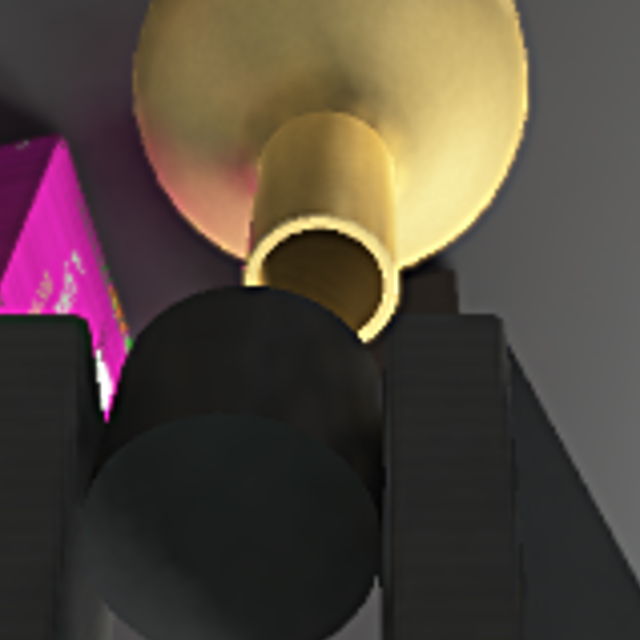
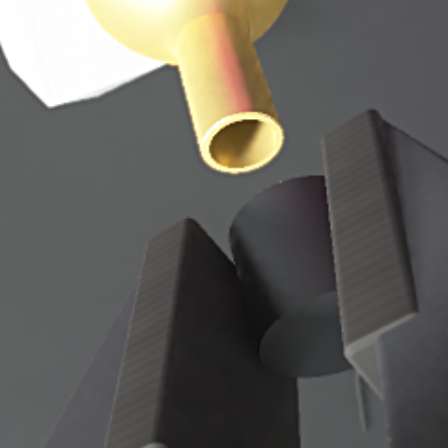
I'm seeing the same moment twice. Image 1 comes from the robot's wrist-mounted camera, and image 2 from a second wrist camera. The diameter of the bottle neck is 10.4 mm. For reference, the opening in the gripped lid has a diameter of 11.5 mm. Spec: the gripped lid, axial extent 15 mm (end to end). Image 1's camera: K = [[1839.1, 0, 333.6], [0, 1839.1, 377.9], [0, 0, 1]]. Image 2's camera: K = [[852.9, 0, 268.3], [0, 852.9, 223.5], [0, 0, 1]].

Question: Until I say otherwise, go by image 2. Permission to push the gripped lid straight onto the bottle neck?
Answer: Not yet. Shift the gripped lid 3.4 mm left and 1.7 mm farther from the camera. Then slide it straight on.
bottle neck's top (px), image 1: (320, 286)
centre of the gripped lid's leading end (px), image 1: (251, 402)
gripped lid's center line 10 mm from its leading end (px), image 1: (238, 493)
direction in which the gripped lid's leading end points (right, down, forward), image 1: [0.03, -0.49, 0.87]
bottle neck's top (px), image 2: (243, 144)
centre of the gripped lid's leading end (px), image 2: (298, 223)
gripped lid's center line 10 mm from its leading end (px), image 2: (323, 295)
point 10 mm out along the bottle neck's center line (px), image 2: (261, 205)
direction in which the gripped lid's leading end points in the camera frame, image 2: [-0.24, -0.75, 0.62]
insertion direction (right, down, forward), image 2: [-0.23, -0.77, 0.60]
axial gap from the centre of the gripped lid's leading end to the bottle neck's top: 15.3 mm
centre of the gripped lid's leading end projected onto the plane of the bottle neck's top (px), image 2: (266, 127)
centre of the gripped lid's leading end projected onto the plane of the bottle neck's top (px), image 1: (264, 290)

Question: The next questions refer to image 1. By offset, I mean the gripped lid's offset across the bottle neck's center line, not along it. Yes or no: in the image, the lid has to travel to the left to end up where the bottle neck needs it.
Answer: No

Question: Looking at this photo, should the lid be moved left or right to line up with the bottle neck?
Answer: It should be moved right.
